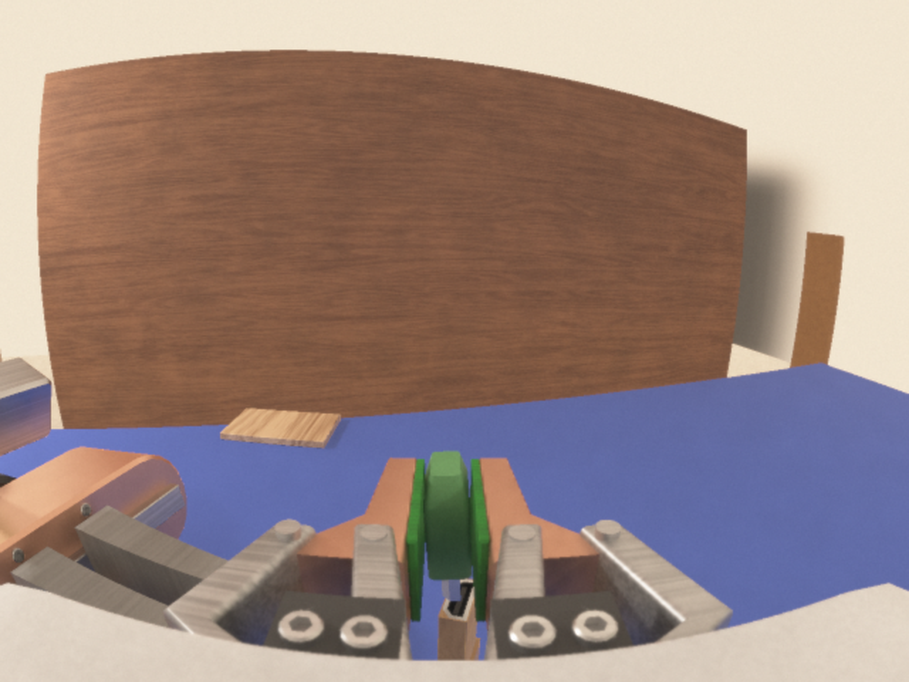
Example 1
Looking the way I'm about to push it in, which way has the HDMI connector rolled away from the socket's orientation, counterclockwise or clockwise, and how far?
Counterclockwise, 14°.

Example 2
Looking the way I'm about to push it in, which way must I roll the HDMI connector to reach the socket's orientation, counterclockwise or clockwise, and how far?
Clockwise, 14°.

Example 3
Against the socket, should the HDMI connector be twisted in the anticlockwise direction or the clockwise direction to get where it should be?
clockwise

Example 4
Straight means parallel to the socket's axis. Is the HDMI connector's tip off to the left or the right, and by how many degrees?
The right, 4°

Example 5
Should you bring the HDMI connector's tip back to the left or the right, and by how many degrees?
The left, 4°

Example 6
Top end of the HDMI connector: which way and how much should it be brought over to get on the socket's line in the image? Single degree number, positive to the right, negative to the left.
4°

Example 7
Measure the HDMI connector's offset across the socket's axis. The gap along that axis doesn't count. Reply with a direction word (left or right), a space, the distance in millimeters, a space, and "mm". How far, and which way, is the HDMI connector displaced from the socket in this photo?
left 2 mm

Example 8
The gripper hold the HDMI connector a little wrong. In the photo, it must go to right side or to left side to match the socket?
Right side

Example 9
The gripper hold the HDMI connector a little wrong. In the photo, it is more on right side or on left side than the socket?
Left side

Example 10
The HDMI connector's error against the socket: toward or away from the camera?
Toward
